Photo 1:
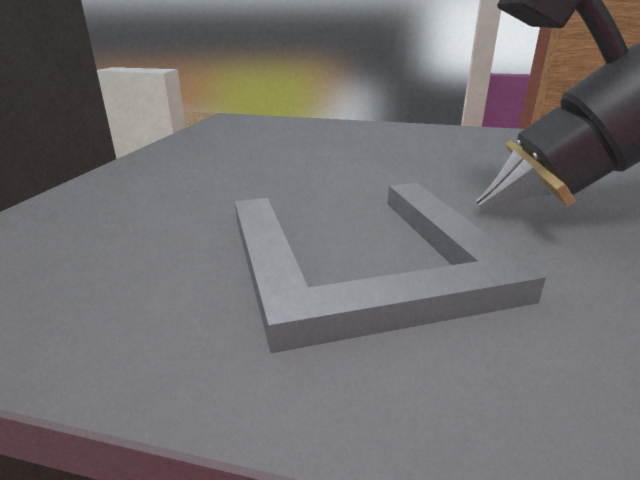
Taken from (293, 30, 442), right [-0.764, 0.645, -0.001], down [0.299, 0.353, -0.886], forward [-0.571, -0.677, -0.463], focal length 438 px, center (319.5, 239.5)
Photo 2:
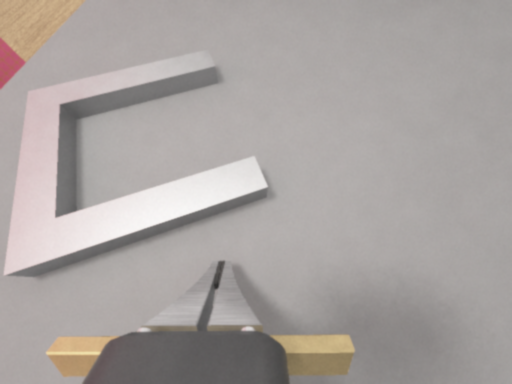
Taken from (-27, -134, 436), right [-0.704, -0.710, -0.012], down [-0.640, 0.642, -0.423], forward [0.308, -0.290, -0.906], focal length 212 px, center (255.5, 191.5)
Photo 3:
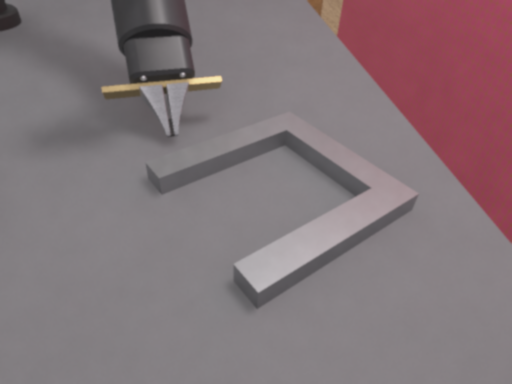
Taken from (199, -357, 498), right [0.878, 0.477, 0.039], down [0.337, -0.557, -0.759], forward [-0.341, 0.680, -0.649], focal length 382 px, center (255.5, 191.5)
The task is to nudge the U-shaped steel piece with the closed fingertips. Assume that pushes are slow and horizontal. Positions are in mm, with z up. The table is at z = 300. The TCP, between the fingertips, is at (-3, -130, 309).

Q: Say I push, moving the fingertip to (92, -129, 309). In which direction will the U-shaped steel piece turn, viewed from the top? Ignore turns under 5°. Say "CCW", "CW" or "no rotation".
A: no rotation

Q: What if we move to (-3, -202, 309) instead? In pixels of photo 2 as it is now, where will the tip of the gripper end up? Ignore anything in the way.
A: (304, 183)

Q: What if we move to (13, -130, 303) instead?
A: (207, 245)

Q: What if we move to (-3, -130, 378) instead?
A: (184, 234)

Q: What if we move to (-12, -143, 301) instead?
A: (251, 261)
